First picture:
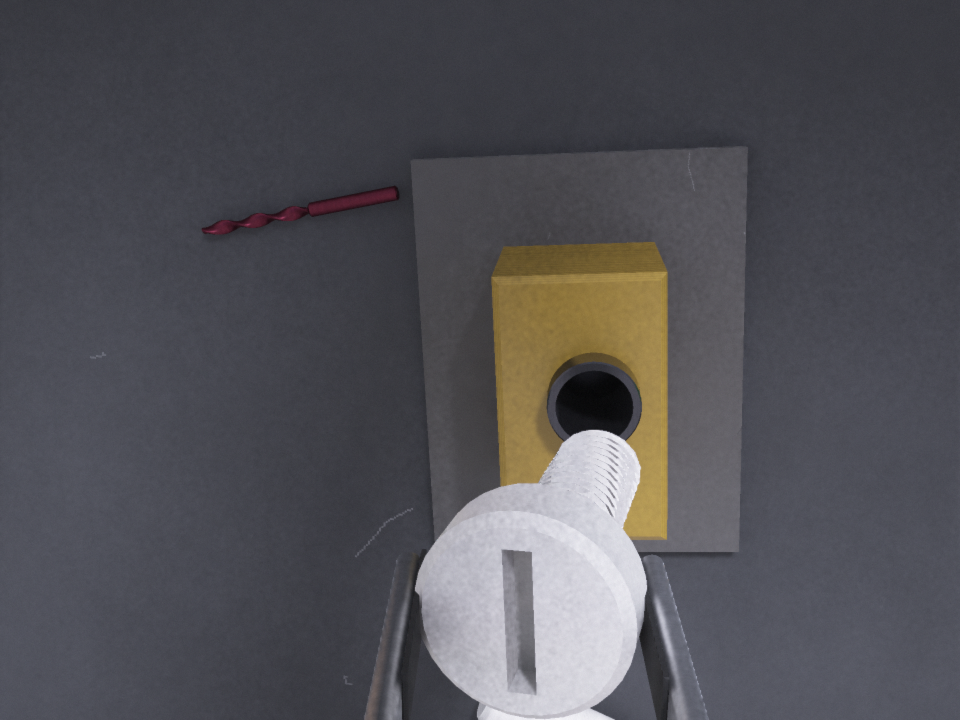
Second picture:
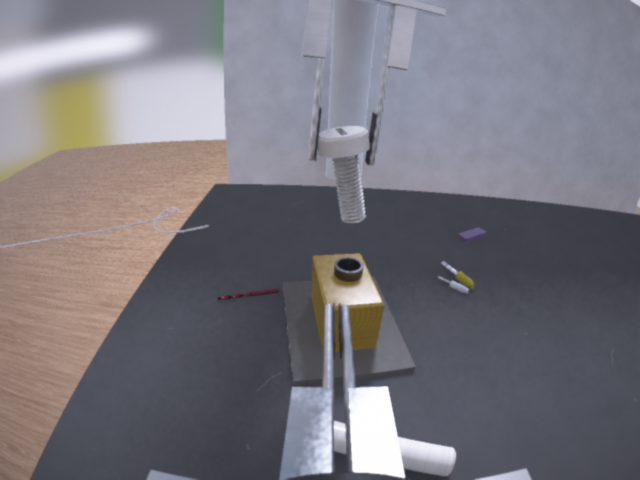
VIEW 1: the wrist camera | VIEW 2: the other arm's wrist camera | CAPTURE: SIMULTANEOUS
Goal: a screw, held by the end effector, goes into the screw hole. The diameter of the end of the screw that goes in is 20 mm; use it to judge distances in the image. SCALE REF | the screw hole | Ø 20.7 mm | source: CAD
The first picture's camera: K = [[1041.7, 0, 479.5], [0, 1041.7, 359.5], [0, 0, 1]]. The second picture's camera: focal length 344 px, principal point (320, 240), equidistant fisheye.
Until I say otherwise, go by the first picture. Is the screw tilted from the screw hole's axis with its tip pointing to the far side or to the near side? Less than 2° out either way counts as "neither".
neither

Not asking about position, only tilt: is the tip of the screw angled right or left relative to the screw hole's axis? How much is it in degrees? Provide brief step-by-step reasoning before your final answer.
Tip at (597, 469)
50 mm back along its center line: (547, 567)
If it were straight, that would be at (603, 572)
The difference has a component of 54.9 px left
At about 5.54 px/mm, that's 54.9 / 5.54 = 9.9 mm
Its tail end leans asin(9.9 / 50) = 11° that way, so its tip points right
So: 11° right

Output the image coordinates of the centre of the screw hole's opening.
(594, 407)

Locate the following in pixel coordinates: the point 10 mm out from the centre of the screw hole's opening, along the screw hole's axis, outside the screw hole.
(594, 420)

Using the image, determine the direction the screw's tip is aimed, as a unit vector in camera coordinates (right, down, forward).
[0.29, -0.26, 0.92]

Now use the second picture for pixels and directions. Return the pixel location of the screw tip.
(353, 217)

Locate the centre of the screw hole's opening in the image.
(349, 264)

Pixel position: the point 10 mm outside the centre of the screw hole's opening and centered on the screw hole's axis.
(350, 254)

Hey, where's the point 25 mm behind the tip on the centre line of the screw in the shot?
(349, 189)

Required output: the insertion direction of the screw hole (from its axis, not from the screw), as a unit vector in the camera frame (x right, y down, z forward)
[-0.04, 0.87, 0.49]

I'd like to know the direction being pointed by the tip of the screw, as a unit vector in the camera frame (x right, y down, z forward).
[0.16, 0.85, 0.50]

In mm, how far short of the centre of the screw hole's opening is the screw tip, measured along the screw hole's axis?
44.5 mm

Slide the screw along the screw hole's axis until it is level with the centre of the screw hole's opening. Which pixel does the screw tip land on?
(349, 264)

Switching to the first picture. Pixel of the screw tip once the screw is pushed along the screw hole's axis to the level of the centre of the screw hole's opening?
(594, 407)
